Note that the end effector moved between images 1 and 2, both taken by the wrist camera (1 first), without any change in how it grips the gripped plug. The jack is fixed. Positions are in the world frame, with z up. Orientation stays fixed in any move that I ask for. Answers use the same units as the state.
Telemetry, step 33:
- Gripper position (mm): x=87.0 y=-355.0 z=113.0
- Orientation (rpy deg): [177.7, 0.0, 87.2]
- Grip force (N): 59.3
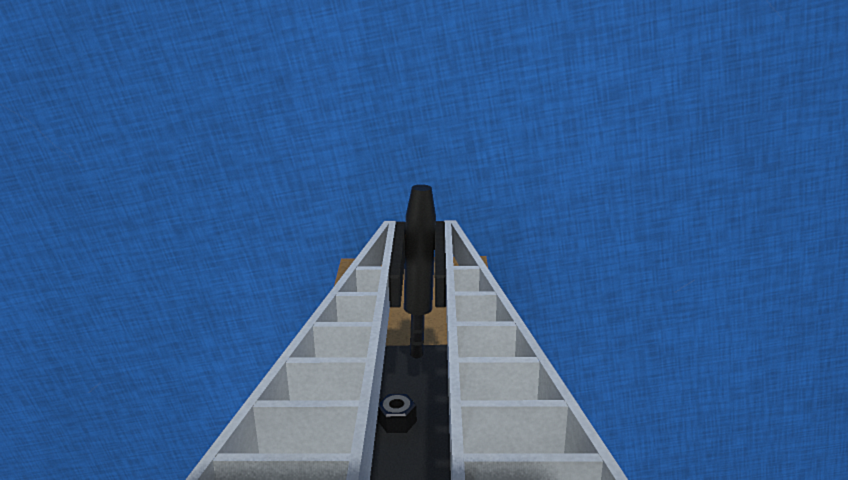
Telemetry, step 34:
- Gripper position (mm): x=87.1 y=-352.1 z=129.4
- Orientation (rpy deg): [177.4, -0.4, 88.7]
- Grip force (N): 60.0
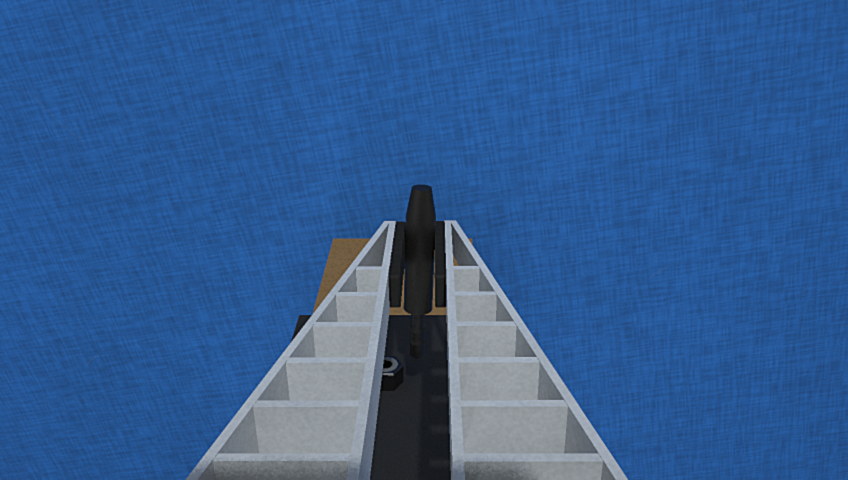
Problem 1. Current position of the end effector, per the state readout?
x=87.1 y=-352.1 z=129.4

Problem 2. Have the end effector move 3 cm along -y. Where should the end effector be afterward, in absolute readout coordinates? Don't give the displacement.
x=87.1 y=-382.1 z=129.4

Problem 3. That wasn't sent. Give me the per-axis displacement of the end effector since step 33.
x=0.1 y=2.9 z=16.4
